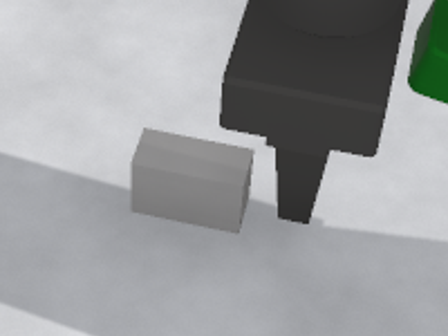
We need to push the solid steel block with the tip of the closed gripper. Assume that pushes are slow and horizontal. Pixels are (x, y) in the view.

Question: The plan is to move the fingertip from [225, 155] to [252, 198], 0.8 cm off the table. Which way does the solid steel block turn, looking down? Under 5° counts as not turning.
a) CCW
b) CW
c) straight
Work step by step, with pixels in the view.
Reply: In the view, it goes mostly down.
The center of mass is at [191, 181]. Projected to the push's height, it's at [190, 194].
The push's line passes right of the center of mass.
Pushing down, right of the center of mass, turns it clockwise.
Answer: b
